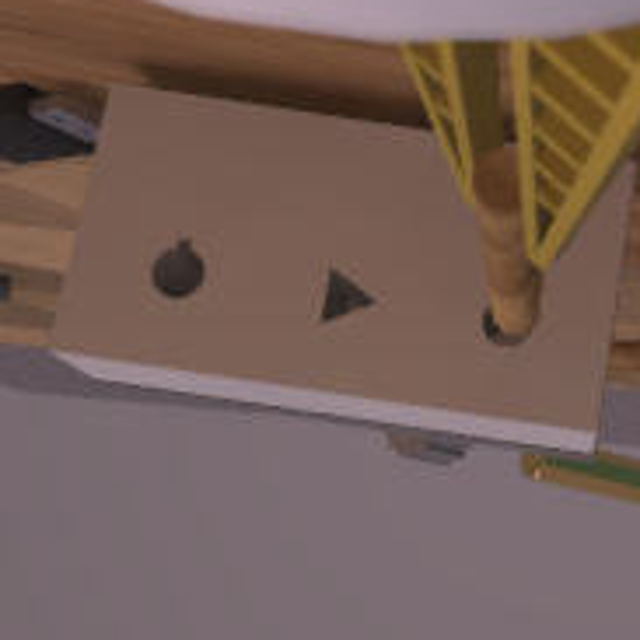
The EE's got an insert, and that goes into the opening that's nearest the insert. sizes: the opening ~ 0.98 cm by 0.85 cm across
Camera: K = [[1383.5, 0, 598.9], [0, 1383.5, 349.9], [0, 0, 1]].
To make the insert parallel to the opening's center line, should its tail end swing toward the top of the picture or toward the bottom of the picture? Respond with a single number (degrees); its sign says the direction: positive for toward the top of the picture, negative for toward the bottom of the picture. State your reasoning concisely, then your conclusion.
Tip at [516, 310]
50 mm back along its center line: [508, 215]
If it were straight, that would be at [508, 215]
The difference has a component of 0.0 px toward the top of the picture
At about 7.65 px/mm, that's 0.0 / 7.65 = 0.0 mm
Its tail end leans asin(0.0 / 50) = 0° that way
Final answer: 0
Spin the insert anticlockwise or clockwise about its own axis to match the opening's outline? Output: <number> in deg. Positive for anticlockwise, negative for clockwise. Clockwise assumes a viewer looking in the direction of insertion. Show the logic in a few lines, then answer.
Across its tip, its midline runs from [496, 330] to [536, 290]
Matched to the opening, that would run from [512, 338] to [521, 283]
So it's rolled about 34° clockwise
Final answer: +34
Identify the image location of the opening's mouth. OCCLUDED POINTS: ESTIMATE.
[507, 322]
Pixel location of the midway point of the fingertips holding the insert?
[516, 224]
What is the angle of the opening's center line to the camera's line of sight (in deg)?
13
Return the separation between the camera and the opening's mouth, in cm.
23.2 cm
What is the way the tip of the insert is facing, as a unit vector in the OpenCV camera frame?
[-0.04, 0.21, 0.98]
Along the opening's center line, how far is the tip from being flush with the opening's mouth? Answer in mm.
Can't tell exactly when looking along the axis: about 1 to 25 mm. A look from the side would settle it.
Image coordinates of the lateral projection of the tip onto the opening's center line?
[505, 307]
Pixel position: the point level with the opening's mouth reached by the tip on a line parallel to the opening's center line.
[517, 324]
